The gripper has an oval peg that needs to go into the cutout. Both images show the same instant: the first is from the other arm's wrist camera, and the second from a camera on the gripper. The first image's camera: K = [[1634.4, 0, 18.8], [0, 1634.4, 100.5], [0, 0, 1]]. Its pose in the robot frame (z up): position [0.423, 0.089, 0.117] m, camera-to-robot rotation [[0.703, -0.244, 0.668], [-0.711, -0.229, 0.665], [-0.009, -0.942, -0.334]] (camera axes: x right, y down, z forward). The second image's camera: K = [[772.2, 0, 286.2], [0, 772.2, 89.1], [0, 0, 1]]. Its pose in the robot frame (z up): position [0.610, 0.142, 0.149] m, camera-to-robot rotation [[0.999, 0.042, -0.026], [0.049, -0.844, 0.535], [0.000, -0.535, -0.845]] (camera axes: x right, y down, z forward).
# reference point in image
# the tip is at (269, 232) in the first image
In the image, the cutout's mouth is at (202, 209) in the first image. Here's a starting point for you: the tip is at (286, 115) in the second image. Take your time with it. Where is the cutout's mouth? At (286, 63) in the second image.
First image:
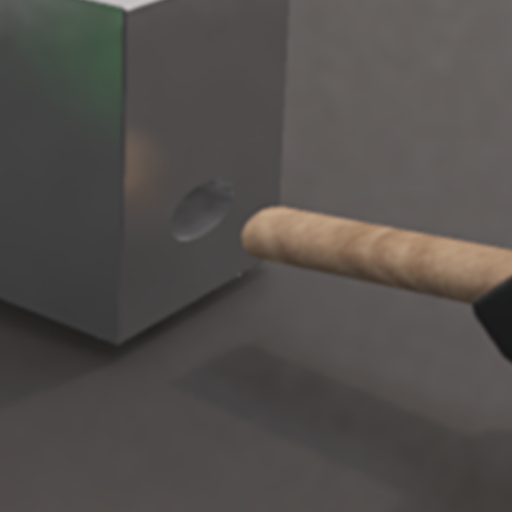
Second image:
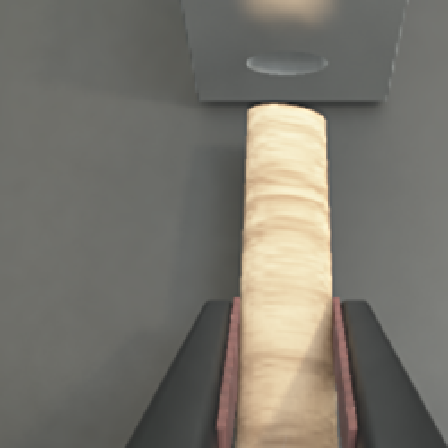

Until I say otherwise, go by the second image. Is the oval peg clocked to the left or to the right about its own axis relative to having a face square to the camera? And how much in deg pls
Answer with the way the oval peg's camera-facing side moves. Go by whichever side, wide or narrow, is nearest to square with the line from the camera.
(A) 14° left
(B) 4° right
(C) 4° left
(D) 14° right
D
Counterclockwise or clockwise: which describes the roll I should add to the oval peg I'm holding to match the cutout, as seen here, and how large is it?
Counterclockwise, 14°.
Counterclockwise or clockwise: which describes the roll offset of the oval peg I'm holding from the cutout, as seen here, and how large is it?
Clockwise, 14°.
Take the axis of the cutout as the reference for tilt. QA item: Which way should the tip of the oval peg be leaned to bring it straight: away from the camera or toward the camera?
The tip should be leaned 6° toward the camera.
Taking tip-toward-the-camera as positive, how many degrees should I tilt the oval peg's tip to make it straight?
6 degrees
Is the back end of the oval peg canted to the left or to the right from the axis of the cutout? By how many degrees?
0°
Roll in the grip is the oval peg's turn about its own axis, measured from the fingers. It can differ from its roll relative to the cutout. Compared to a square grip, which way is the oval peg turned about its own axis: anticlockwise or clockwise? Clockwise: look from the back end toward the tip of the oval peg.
clockwise
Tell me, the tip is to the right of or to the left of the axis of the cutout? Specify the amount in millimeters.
0.1 mm left
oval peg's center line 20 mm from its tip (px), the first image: (389, 257)
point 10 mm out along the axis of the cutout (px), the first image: (257, 226)
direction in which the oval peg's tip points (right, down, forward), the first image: [-0.74, -0.12, 0.66]
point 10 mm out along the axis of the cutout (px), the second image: (286, 105)
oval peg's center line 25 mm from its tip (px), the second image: (286, 229)
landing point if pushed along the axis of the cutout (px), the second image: (286, 64)
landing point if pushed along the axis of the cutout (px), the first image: (202, 211)
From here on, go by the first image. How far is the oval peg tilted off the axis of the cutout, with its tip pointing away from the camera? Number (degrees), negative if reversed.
3
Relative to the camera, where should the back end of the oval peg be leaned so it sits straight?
Away from the camera
